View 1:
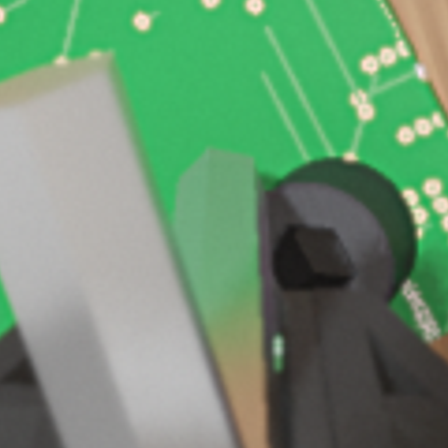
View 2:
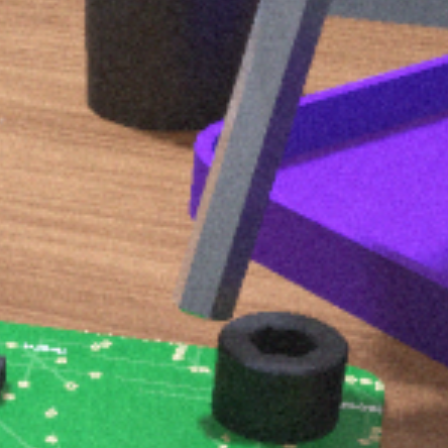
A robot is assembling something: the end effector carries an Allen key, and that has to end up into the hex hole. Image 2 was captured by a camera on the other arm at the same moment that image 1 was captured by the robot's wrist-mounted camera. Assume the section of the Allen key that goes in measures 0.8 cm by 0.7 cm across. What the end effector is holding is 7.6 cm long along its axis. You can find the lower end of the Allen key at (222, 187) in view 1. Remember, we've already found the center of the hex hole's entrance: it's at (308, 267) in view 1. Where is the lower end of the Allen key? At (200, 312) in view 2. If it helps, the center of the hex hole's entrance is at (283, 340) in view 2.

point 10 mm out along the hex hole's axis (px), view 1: (275, 301)
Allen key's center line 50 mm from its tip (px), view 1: (216, 408)
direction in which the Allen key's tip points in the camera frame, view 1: [-0.02, -0.28, 0.96]
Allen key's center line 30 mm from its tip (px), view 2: (271, 79)
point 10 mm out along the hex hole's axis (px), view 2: (292, 270)
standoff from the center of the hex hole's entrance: 3.8 mm
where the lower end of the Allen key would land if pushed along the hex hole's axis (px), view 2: (197, 338)
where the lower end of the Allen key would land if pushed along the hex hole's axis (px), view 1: (236, 177)

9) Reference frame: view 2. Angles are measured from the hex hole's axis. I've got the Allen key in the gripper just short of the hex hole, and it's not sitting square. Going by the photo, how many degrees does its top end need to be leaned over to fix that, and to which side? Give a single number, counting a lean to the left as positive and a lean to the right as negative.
10°

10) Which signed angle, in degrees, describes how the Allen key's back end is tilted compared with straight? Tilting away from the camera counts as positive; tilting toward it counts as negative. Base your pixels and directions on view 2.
+16°

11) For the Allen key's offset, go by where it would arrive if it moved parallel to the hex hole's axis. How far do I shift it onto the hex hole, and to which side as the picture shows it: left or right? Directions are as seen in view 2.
10.5 mm to the right

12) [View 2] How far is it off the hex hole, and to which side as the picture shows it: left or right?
10.5 mm to the left

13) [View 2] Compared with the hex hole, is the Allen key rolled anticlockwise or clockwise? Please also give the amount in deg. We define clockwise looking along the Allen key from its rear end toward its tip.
clockwise, 12°

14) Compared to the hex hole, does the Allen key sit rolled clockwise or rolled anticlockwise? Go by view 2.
clockwise

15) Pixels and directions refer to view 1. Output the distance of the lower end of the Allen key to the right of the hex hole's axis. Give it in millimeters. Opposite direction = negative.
-7.0

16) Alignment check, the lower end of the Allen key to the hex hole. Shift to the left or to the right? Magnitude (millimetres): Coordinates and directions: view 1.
right, 7.0 mm
